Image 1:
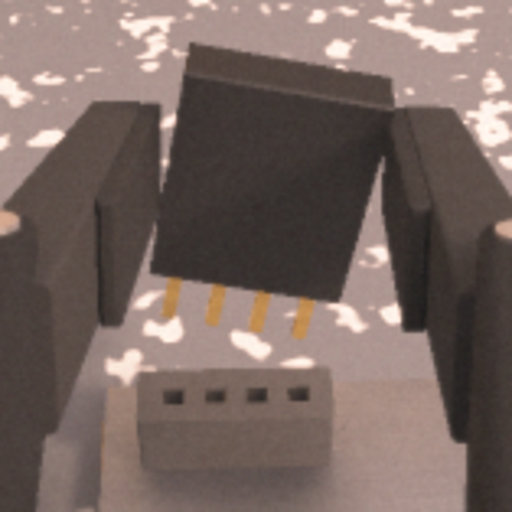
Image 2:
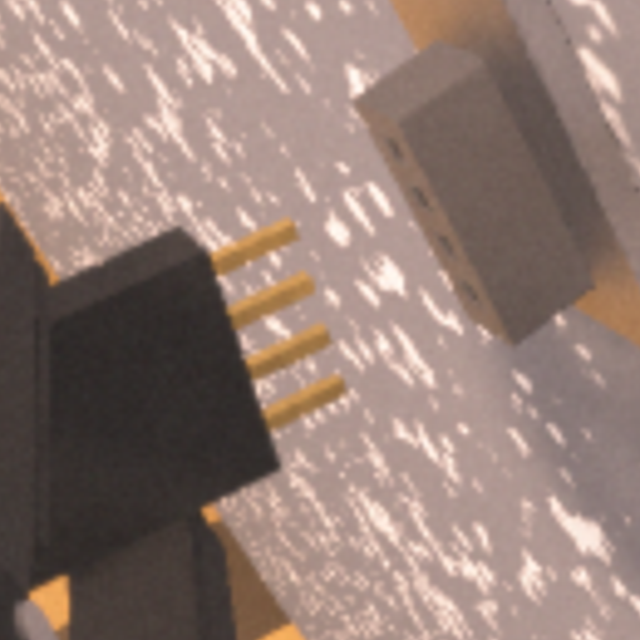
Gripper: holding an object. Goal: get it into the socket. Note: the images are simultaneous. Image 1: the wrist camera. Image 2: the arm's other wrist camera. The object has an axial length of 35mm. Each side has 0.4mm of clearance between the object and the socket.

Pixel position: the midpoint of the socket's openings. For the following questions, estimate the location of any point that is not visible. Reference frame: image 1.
(234, 393)
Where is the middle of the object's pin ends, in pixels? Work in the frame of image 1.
(233, 324)
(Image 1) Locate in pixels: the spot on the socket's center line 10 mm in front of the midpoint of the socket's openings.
(233, 335)
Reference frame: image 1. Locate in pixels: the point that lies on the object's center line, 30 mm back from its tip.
(282, 113)
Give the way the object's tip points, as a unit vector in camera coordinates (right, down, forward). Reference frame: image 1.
[-0.21, 0.81, 0.55]
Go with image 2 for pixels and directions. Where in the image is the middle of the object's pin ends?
(318, 307)
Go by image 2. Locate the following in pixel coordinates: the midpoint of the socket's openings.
(433, 224)
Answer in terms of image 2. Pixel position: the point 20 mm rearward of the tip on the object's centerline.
(100, 411)
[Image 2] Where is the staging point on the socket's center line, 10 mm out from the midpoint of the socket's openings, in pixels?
(338, 292)
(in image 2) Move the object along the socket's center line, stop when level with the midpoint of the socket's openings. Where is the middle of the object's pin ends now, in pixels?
(435, 224)
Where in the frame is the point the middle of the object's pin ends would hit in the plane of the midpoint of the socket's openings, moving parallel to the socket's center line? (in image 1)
(235, 396)
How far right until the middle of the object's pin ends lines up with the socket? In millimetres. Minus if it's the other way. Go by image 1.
0
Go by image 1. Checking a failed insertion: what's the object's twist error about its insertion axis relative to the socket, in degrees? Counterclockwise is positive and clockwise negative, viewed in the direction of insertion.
-3°
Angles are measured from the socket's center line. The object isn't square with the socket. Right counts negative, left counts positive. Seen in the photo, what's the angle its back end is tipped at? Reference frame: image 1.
-11°
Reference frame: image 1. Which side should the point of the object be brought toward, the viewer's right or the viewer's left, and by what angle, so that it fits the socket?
The viewer's right, 11°
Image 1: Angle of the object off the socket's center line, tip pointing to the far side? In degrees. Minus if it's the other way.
0
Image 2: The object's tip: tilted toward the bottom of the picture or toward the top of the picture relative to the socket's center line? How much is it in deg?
down, 9°
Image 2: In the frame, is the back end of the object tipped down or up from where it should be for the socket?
up
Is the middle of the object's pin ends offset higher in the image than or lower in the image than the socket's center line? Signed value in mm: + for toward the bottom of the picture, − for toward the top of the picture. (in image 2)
0
